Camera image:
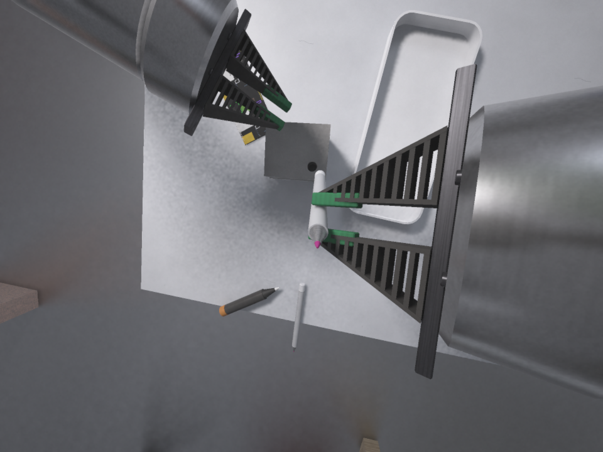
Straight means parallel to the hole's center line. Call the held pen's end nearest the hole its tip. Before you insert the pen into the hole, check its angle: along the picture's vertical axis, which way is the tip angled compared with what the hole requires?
Up
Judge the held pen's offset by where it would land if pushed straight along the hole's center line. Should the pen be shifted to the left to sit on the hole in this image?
Yes
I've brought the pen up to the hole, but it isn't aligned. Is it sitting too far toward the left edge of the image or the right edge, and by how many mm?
The right edge, 8.8 mm
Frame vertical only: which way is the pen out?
Toward the bottom
